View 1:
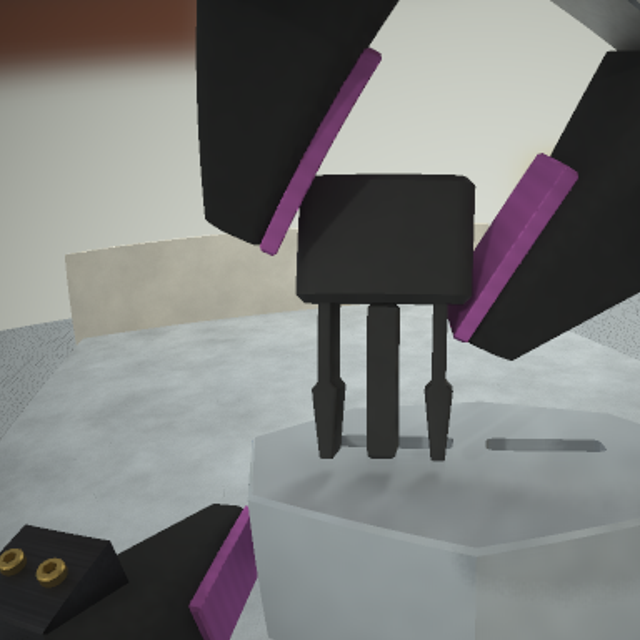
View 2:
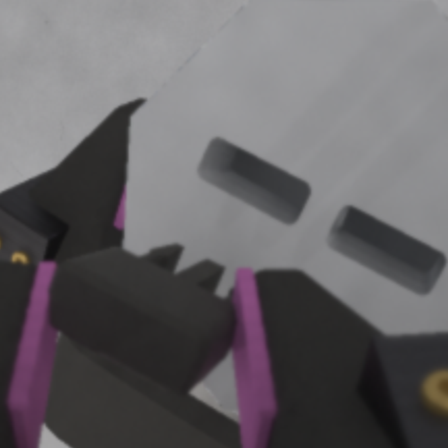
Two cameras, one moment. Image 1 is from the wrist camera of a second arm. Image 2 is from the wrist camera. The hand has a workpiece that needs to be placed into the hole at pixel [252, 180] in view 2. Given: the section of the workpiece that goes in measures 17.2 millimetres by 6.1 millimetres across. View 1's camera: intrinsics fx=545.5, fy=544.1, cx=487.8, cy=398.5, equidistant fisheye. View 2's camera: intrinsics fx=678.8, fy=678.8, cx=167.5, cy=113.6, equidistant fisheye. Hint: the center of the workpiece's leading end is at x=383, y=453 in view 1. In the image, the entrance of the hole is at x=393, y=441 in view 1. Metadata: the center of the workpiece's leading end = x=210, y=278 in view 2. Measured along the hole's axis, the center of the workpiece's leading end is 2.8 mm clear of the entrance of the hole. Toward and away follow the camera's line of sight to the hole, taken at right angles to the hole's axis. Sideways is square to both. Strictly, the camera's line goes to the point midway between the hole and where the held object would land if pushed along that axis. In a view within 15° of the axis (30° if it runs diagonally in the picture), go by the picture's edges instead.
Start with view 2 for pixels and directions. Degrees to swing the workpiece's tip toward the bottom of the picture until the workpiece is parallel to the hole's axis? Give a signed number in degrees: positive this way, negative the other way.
-0.7
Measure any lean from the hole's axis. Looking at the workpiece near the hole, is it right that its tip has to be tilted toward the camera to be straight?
Yes
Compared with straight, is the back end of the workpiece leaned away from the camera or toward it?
Toward the camera
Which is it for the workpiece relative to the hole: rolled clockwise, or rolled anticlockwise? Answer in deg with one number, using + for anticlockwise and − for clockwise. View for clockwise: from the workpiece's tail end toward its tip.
4.4
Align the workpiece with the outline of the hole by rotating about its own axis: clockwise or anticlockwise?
clockwise
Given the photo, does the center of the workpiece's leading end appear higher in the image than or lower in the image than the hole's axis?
lower
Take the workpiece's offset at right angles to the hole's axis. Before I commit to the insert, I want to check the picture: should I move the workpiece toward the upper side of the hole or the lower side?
Move it toward the upper side in the picture.
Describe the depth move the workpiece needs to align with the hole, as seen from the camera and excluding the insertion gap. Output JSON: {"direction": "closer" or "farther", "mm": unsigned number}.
{"direction": "closer", "mm": 12.4}
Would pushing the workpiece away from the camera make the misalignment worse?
Yes
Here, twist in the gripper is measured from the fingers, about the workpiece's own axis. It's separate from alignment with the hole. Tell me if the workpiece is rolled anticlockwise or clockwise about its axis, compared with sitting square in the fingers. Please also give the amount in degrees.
clockwise, 20.4°
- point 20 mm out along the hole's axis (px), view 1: x=393, y=314
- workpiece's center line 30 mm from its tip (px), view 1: x=387, y=215
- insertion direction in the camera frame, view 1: [-0.02, 0.98, 0.17]
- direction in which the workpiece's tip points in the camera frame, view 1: [-0.03, 0.99, 0.14]
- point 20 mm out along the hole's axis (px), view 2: x=212, y=190
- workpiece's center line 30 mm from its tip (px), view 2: x=133, y=321
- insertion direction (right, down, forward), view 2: [0.39, 0.03, 0.92]
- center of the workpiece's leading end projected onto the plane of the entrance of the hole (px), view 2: x=216, y=275
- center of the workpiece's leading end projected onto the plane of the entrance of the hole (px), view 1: x=384, y=475
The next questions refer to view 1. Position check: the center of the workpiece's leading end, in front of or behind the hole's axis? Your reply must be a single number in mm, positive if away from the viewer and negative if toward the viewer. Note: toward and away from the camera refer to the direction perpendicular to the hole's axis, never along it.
-17.0
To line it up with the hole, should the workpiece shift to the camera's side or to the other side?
the other side
